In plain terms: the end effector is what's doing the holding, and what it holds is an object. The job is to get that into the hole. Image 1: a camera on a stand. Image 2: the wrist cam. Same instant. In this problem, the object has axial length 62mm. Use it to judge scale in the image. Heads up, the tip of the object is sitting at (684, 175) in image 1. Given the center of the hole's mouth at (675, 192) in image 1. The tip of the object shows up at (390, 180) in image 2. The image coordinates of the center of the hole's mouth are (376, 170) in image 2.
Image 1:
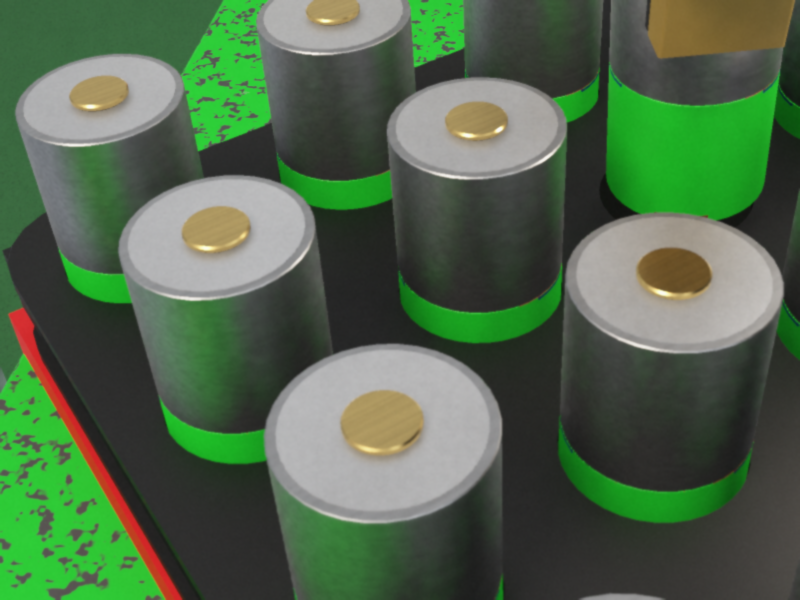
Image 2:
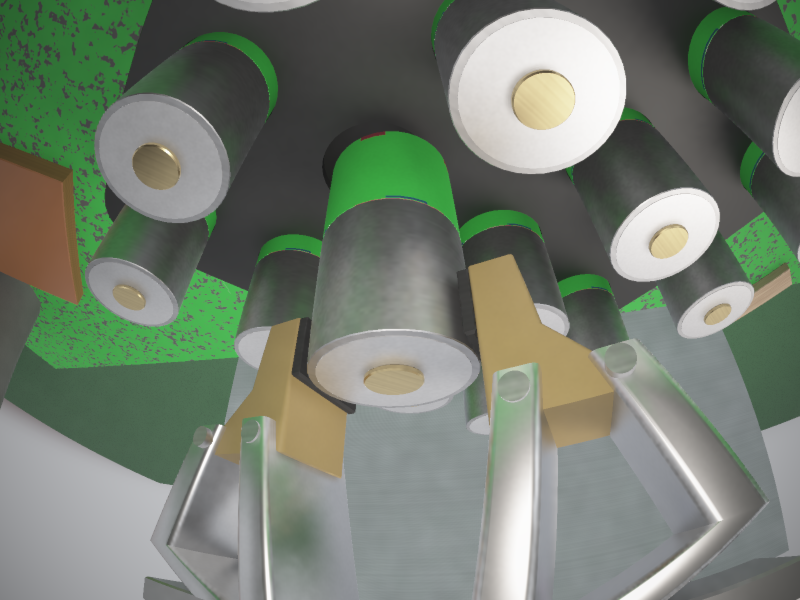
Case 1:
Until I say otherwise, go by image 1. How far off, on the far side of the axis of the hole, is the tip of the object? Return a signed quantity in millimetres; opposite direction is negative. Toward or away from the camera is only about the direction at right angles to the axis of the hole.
-4.5

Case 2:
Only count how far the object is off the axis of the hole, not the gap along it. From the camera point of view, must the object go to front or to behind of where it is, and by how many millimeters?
To behind, 4.5 mm

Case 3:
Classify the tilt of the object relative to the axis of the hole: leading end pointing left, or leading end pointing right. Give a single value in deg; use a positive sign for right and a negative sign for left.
2

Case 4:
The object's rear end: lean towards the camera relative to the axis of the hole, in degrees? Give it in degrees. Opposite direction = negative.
1

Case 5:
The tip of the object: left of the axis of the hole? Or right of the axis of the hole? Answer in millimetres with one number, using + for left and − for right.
-1.4

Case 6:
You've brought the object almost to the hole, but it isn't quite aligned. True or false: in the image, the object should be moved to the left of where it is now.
True
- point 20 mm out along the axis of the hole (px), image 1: (684, 116)
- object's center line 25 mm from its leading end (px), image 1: (692, 75)
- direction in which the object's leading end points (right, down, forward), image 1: [0.09, 0.73, 0.68]
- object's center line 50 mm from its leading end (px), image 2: (392, 328)
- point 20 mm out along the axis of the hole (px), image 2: (373, 211)
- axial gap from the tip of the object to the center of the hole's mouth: 8.0 mm
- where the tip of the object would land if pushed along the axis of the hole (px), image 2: (391, 165)
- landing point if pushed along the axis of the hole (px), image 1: (680, 205)
